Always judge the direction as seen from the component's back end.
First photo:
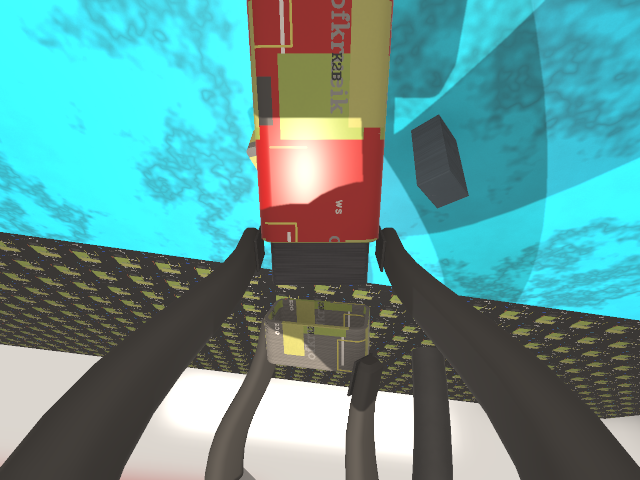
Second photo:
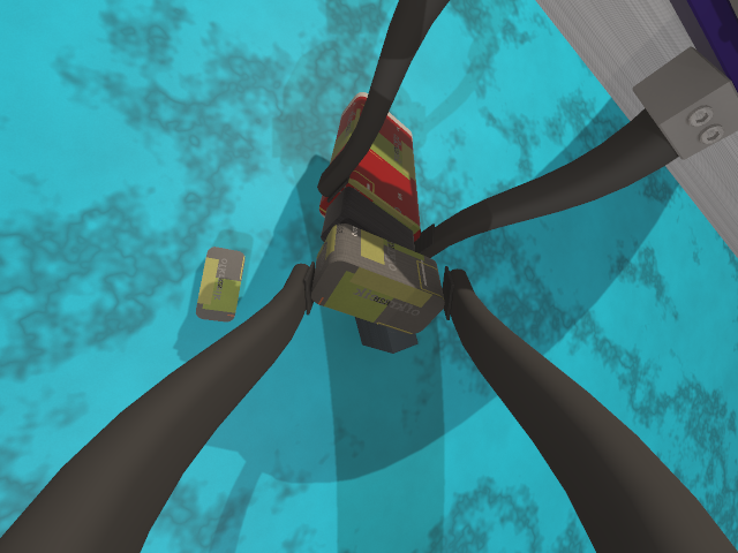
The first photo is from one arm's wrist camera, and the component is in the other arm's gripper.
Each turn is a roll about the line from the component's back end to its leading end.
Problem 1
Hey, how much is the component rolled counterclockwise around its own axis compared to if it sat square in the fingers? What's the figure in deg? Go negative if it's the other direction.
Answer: -27
